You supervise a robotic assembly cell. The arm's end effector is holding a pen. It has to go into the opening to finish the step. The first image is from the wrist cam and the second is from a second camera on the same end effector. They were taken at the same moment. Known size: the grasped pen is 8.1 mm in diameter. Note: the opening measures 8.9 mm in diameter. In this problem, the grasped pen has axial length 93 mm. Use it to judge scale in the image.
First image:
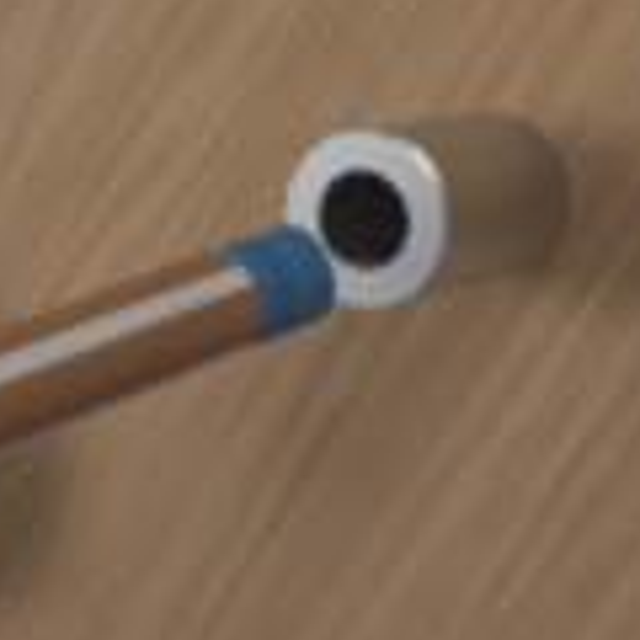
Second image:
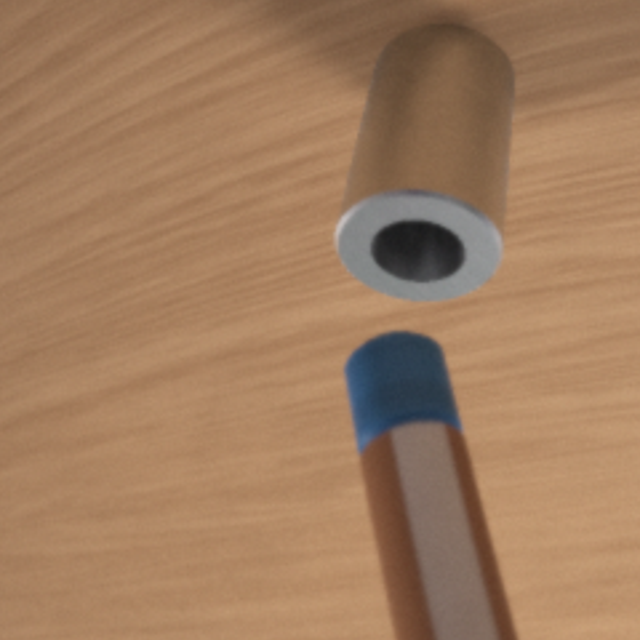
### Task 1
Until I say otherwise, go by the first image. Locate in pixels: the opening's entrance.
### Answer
(362, 219)

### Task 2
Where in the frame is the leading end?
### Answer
(304, 269)

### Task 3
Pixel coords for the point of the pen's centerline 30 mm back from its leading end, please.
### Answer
(14, 385)

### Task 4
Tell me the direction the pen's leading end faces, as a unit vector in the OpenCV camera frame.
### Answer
[0.79, -0.20, 0.58]

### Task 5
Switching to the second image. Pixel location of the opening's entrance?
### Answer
(417, 252)

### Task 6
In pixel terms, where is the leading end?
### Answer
(392, 354)

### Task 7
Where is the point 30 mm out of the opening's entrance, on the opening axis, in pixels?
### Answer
(382, 558)

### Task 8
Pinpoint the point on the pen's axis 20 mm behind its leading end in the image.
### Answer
(442, 582)

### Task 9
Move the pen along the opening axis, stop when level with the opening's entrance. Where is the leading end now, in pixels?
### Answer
(410, 227)

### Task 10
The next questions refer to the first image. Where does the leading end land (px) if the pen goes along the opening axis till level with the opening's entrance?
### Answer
(387, 250)

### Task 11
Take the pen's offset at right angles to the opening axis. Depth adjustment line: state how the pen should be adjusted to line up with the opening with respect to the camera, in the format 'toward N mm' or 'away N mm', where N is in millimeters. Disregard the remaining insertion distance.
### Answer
away 1.5 mm

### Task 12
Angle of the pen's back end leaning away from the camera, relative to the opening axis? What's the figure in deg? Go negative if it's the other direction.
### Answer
15

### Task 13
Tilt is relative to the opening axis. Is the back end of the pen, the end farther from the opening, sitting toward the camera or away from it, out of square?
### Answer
Away from it

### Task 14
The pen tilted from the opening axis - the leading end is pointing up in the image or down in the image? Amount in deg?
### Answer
Up, 6 degrees

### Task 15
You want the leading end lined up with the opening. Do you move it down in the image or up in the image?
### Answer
Up
